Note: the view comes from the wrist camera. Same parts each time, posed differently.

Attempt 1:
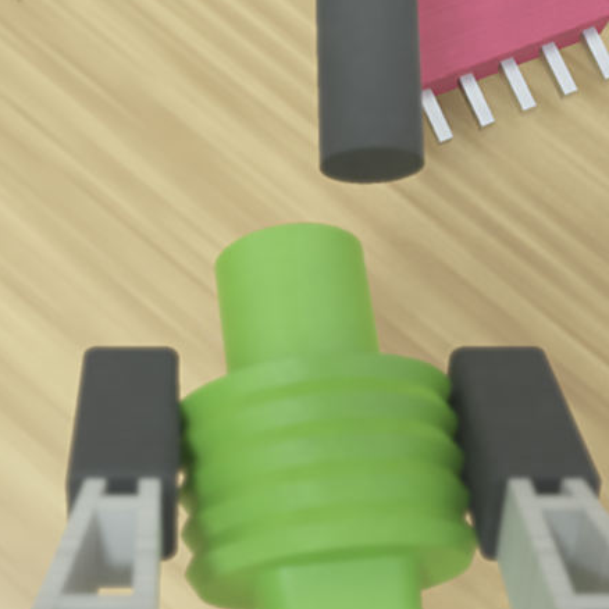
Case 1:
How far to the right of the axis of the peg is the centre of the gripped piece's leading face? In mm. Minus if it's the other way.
-9.2

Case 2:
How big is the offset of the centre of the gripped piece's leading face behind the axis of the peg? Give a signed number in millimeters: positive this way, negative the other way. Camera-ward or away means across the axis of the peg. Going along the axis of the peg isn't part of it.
+1.1

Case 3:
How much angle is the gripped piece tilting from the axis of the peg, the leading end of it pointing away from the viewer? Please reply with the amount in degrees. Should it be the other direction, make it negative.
+10
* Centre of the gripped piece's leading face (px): [288, 257]
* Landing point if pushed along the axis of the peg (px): [286, 172]
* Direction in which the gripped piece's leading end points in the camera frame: [-0.10, -0.91, 0.39]

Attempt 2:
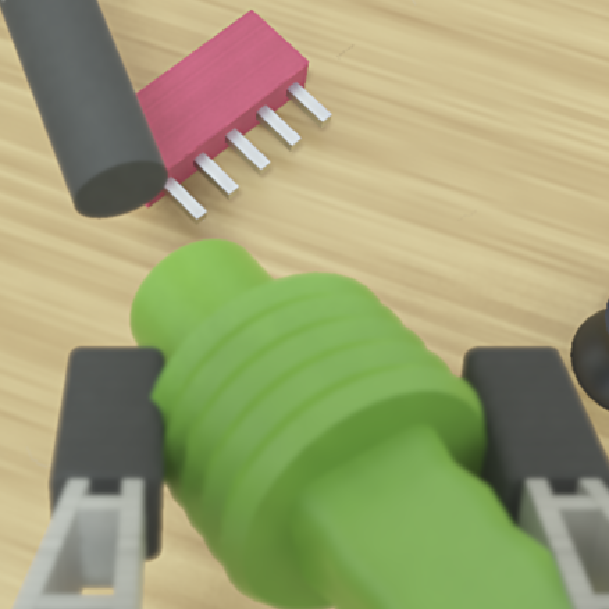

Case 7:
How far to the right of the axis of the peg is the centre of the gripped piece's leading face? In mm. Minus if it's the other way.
+3.0

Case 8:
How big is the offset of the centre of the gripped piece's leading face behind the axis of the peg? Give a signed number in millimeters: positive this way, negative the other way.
+3.3

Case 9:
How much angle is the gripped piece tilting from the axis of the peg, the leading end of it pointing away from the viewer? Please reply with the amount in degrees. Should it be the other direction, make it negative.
+23
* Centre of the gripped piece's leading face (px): [194, 300]
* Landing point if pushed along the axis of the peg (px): [151, 193]
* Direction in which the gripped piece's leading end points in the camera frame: [-0.46, -0.57, 0.69]
